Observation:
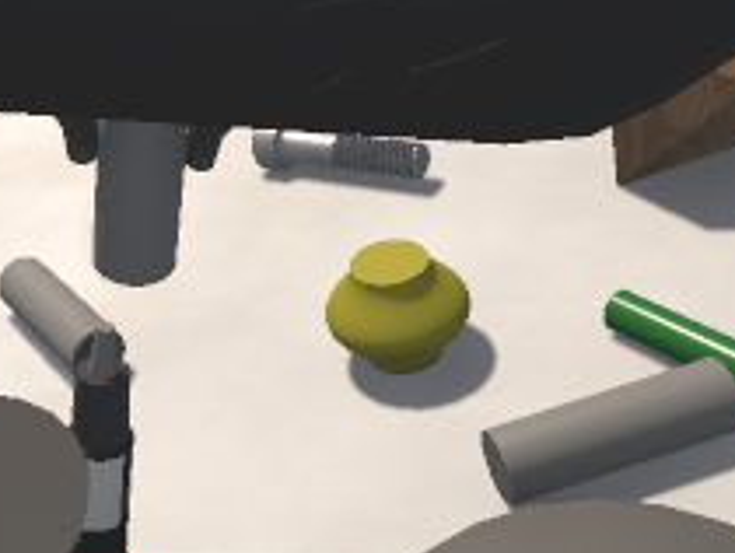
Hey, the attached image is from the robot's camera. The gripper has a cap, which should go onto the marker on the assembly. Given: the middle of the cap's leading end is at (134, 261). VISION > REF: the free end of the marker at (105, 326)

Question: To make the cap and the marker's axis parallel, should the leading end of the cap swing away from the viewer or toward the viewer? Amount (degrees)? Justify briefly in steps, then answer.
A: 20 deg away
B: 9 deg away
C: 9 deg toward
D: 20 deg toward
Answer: If it were straight, the cap would be seen about 62° from end-on
It's seen about 53° from end-on
Its tail end leans 62 - 53 = 9° toward the viewer, so its leading end points away from the viewer
=> C
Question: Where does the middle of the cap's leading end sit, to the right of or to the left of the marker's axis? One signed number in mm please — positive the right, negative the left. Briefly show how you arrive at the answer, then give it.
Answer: Leading end at (134, 261), marker at (105, 326)
Gap along the axis ≈ 12.4 mm
Pushed straight on, it lands at (129, 327)
Its miss has a component of 24.0 px to the right
Scale that way ≈ 6.01 px/mm
Offset = 24.0 / 6.01 = 4.0 mm
=> 4.0
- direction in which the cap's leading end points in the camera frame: [-0.09, 0.87, 0.48]
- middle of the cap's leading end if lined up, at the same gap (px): (109, 260)
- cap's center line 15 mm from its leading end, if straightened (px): (139, 177)
